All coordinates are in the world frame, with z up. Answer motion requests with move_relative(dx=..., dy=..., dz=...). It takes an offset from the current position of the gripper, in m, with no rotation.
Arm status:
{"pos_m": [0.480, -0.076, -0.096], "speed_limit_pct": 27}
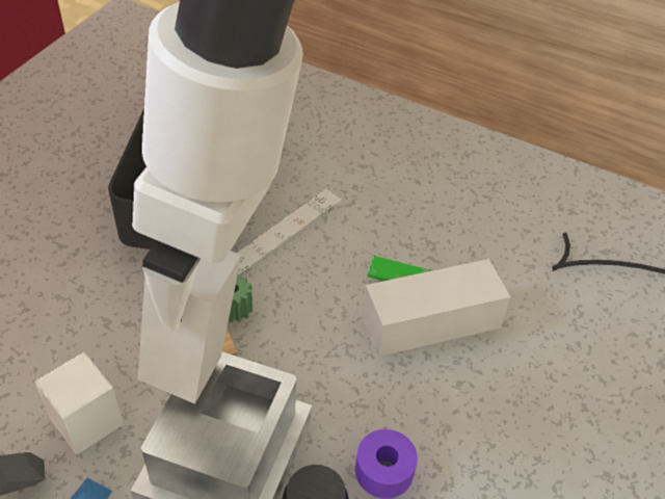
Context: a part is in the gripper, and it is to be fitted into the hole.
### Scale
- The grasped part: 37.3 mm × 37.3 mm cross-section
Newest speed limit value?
27%
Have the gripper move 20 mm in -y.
move_relative(dx=0.000, dy=-0.020, dz=0.000)
